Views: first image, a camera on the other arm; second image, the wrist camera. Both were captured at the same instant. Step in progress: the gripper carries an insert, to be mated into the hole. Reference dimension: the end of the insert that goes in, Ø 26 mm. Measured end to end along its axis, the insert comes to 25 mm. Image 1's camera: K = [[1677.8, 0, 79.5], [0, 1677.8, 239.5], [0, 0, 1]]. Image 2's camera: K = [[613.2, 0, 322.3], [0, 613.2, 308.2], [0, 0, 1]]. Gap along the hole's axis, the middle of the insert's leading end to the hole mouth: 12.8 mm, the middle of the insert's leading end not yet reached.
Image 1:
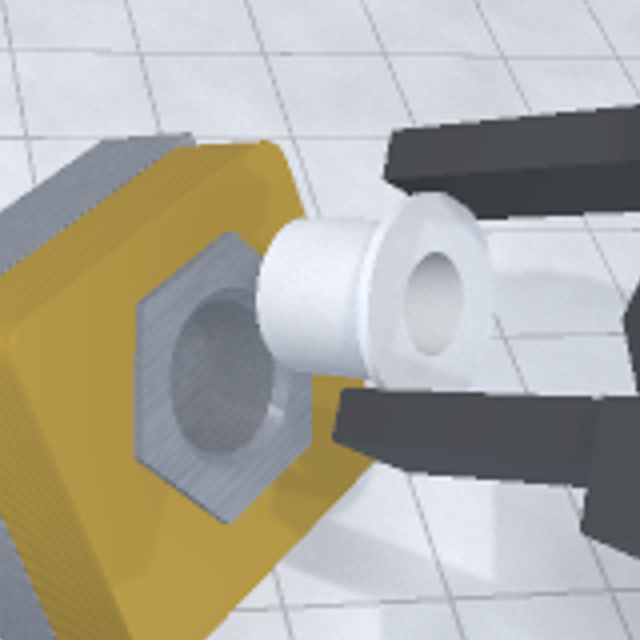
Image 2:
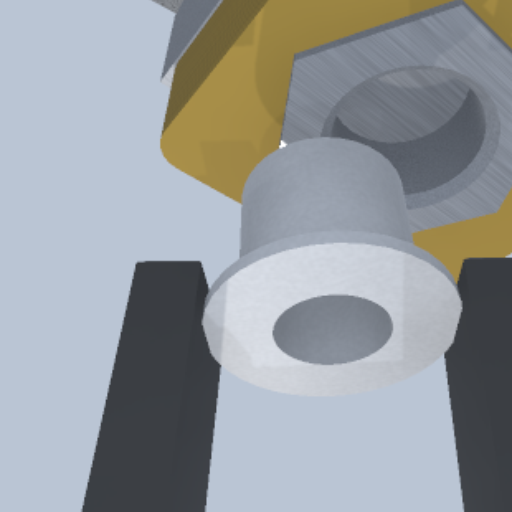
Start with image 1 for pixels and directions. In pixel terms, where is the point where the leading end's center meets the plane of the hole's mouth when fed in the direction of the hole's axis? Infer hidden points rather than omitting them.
(248, 293)
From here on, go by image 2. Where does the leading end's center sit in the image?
(323, 204)
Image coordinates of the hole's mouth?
(408, 146)
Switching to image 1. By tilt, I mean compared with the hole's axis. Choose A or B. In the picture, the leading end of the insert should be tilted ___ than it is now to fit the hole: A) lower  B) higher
A
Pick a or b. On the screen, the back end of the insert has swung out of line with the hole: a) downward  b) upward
a
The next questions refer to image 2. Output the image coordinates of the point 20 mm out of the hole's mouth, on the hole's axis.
(422, 232)
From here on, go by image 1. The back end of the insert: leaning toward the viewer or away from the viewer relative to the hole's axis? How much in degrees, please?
1° away
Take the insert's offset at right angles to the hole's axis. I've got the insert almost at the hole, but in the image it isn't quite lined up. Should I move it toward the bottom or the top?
bottom
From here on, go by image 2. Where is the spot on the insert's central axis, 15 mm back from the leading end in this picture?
(328, 274)
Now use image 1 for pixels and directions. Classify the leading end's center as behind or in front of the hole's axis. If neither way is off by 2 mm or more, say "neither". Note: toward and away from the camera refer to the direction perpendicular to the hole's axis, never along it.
Behind
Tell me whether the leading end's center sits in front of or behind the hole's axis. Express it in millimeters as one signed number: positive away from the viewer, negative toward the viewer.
3.5
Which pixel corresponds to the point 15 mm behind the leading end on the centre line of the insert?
(380, 300)
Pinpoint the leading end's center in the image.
(306, 294)
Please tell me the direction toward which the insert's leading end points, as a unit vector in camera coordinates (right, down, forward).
[-0.70, -0.04, 0.72]
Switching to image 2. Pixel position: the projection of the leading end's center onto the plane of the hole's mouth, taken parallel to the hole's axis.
(321, 151)
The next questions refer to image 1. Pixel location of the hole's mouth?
(231, 377)
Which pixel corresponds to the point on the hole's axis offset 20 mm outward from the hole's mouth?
(323, 384)
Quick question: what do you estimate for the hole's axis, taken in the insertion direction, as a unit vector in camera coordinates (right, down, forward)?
[-0.68, 0.01, 0.73]
